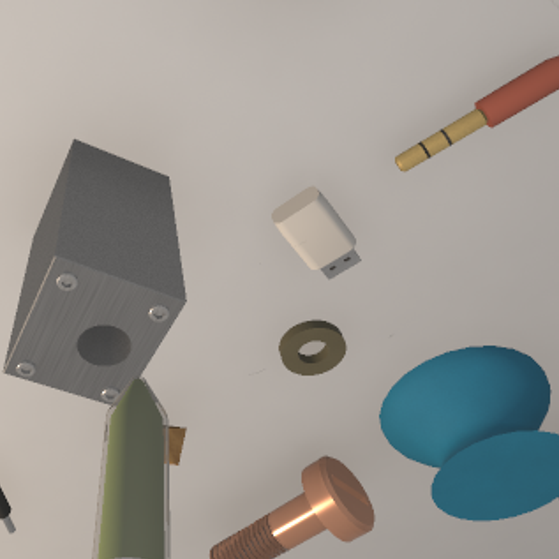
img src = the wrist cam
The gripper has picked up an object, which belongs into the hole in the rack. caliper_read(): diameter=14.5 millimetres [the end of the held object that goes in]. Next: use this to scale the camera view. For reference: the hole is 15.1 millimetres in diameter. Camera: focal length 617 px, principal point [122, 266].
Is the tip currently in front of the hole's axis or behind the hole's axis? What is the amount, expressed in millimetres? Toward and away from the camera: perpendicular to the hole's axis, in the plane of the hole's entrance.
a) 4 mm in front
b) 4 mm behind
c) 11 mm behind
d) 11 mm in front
a
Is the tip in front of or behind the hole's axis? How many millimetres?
in front, 4 mm
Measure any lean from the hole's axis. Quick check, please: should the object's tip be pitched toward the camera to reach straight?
Yes
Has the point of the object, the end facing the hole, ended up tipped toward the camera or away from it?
Away from it
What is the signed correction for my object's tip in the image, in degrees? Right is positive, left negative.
-2.8°
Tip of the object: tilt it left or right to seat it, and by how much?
Left by 2.8°
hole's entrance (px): [104, 346]
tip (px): [138, 381]
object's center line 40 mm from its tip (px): [132, 522]
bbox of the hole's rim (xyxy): [76, 325, 131, 366]
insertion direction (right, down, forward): [0.00, -0.57, 0.82]
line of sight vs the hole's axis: 41.9°
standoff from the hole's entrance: 17 mm
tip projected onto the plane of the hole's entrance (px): [137, 336]
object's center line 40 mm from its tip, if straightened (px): [142, 527]
